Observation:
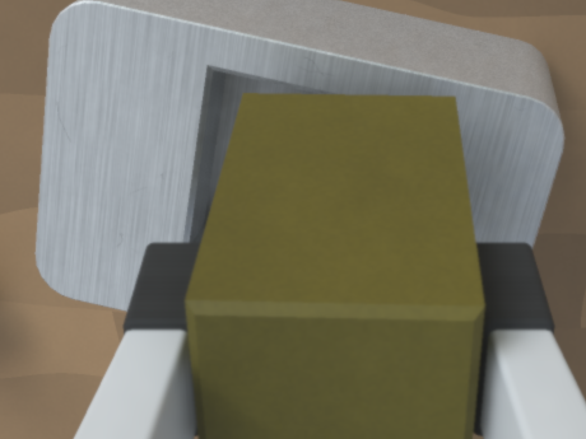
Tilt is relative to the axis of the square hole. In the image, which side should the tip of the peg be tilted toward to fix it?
Right

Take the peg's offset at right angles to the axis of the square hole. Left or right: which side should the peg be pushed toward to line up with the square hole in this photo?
left

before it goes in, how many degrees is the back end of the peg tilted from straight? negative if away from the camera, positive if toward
-5°

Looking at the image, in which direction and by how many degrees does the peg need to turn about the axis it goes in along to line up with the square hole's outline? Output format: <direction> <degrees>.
clockwise 10

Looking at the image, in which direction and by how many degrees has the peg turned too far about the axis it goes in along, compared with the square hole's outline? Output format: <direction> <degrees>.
counterclockwise 10

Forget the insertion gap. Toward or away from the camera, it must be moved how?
Away from the camera

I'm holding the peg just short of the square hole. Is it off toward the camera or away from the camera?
It's off toward the camera.

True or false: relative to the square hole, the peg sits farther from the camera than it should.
False
